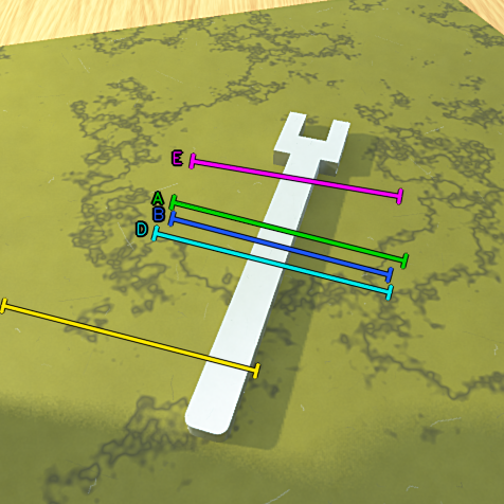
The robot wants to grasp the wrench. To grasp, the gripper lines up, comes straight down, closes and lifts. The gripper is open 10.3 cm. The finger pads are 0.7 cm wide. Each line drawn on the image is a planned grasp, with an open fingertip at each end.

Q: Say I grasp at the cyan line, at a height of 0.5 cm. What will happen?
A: It's held firmly, and lifts cleanly.
